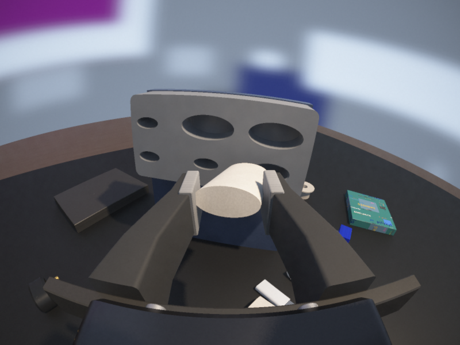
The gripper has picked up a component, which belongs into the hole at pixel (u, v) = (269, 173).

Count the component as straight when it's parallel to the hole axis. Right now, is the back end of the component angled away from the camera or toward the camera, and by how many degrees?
Toward the camera, 14 degrees
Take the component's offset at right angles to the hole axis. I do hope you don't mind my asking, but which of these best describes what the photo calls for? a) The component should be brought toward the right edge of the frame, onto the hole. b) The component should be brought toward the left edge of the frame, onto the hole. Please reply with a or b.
a
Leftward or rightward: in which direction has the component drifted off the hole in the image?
Leftward
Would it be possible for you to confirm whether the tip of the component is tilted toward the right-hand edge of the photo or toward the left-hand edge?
It is tilted toward the right-hand edge.
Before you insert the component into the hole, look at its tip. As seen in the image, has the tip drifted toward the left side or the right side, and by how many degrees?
The right side, 4 degrees
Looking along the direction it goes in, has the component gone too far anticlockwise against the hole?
Yes
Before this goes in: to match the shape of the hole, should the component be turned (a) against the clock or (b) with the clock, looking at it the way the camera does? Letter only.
b
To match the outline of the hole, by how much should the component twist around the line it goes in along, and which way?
Clockwise, 5°.
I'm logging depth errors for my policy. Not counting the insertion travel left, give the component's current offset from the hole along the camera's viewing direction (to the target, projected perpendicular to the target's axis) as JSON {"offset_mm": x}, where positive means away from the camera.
{"offset_mm": -8.2}
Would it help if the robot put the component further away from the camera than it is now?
Yes
